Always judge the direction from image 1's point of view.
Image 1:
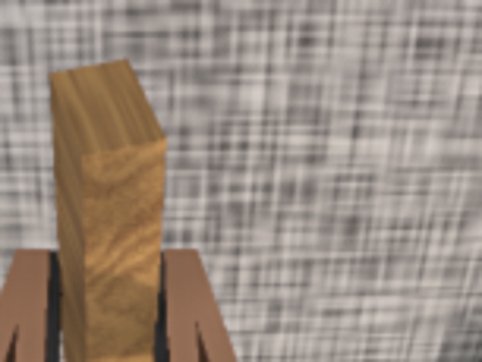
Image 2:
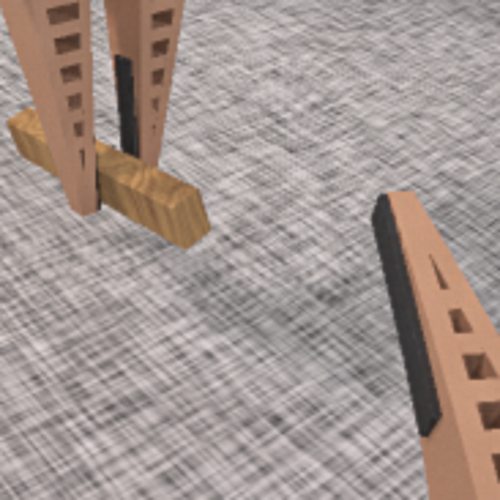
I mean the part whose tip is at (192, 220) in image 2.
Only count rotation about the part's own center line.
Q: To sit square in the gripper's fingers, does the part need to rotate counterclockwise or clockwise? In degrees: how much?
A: Clockwise, 17°
